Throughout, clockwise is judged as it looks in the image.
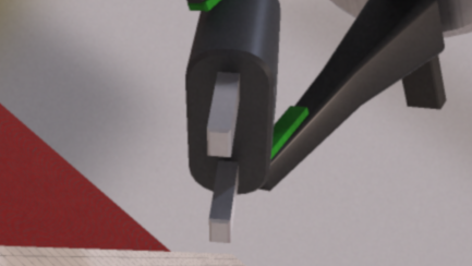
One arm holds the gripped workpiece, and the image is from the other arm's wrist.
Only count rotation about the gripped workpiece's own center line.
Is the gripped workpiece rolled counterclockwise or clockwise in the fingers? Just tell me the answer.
clockwise
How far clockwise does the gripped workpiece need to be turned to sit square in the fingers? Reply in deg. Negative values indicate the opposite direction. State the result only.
-17
